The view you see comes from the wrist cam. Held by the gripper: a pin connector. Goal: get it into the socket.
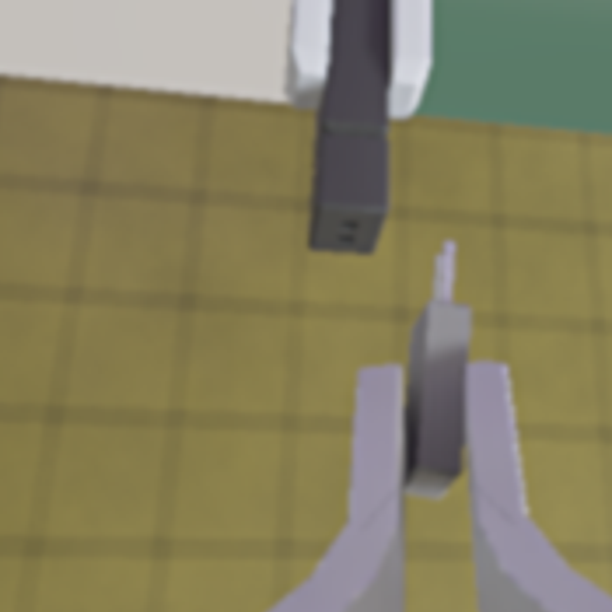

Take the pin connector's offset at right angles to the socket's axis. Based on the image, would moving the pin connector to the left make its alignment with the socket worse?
No

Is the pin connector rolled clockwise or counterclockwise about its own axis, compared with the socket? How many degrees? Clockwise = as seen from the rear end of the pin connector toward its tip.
Hard to tell from this view: probably between 30 degrees clockwise and 14 degrees counterclockwise. A closer look or another angle would help.

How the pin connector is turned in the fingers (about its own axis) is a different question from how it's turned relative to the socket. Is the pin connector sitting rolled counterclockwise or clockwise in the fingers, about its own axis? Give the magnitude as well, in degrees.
Hard to tell from this view: somewhere between 32 degrees clockwise and 12 degrees counterclockwise. I'd look again from closer, or from another side.

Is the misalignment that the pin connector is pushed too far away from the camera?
Yes

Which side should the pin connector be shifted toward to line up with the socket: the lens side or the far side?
the lens side
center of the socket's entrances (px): [346, 233]
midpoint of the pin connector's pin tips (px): [444, 250]
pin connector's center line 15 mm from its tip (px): [433, 422]

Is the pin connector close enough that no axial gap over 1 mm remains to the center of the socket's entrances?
yes
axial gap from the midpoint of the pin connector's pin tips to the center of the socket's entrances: 0 mm
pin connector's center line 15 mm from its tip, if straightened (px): [448, 424]
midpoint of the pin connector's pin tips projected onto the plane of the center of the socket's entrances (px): [444, 248]
